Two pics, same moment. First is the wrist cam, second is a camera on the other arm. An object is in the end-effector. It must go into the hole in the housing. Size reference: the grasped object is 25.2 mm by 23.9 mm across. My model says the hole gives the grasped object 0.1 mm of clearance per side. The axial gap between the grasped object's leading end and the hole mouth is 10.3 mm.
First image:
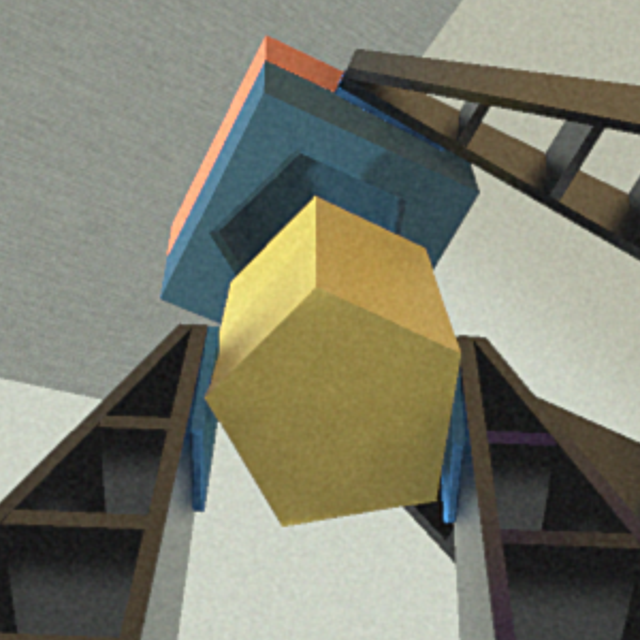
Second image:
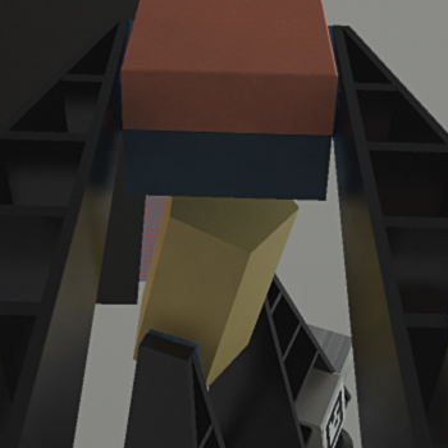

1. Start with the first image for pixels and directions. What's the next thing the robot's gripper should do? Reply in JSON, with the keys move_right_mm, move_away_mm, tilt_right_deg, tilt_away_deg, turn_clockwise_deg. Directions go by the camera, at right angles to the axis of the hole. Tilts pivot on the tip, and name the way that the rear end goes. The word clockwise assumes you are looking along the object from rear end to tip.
{"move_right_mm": -1.7, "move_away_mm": -2.0, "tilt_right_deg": 0, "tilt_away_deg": 13, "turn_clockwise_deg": 0}
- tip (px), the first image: (333, 295)
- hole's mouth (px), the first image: (317, 246)
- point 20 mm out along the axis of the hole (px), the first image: (321, 320)
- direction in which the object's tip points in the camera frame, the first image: [-0.04, -0.26, 0.96]
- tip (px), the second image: (230, 194)
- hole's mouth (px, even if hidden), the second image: (227, 140)
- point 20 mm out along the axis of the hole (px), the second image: (224, 226)
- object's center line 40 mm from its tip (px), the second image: (189, 326)
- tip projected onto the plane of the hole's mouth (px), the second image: (232, 149)
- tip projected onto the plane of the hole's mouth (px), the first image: (331, 259)
